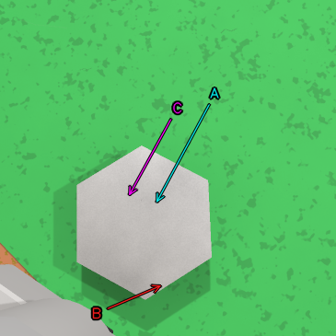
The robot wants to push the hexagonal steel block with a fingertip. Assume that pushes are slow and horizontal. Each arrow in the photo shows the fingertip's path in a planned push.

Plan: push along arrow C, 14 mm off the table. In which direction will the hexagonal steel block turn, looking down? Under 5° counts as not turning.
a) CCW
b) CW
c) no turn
a
